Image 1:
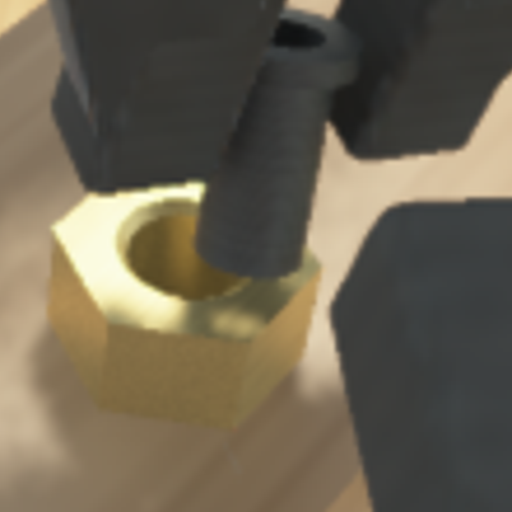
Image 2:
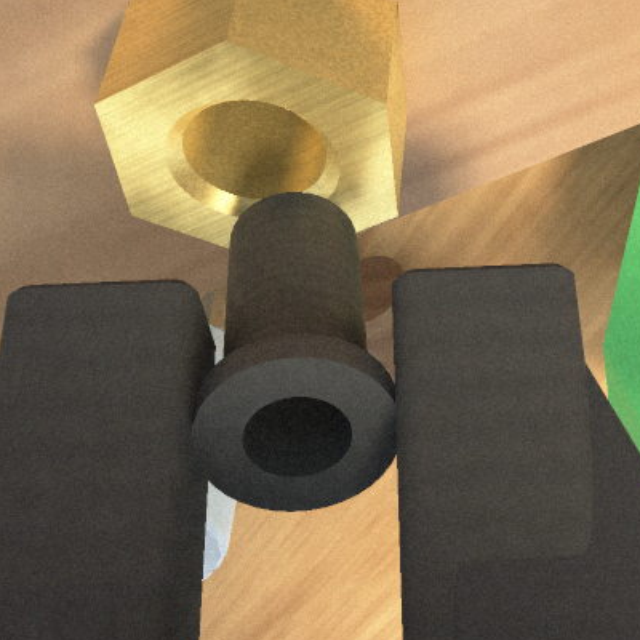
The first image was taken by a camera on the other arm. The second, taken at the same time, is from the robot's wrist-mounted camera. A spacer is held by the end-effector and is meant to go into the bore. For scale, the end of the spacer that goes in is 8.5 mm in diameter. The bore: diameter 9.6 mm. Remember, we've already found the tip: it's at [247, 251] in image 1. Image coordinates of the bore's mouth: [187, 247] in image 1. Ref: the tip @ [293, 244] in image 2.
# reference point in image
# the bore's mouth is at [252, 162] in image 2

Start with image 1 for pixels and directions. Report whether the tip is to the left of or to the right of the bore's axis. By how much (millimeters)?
Right, 4.7 mm
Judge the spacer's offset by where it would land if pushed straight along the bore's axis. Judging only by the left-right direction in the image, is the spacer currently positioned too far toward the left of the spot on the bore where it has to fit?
No
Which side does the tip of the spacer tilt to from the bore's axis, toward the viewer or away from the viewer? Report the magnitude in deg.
Toward, 17 deg
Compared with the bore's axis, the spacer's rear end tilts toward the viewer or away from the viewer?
Away
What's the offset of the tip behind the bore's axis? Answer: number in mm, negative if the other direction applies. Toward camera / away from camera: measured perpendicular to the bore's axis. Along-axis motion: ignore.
-2.5
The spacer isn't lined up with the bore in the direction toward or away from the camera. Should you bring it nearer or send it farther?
Farther
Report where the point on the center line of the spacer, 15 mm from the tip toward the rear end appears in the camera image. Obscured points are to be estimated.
[278, 73]
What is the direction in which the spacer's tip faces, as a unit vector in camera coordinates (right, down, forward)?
[-0.08, 0.92, 0.38]
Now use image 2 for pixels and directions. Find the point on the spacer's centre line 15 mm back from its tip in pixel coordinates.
[296, 397]
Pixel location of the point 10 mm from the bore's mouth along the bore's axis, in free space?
[228, 282]
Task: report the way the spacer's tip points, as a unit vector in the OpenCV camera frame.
[-0.14, -0.52, 0.84]
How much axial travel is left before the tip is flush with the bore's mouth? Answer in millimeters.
3.2 mm
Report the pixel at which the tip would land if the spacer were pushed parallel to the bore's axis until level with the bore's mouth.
[299, 209]
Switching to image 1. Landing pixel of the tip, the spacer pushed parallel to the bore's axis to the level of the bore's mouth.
[242, 280]
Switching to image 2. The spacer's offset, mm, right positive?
3.6 mm
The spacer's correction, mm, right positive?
-3.6 mm
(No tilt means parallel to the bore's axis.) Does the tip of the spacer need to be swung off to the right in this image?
Yes.
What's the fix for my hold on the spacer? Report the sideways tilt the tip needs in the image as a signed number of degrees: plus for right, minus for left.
5°
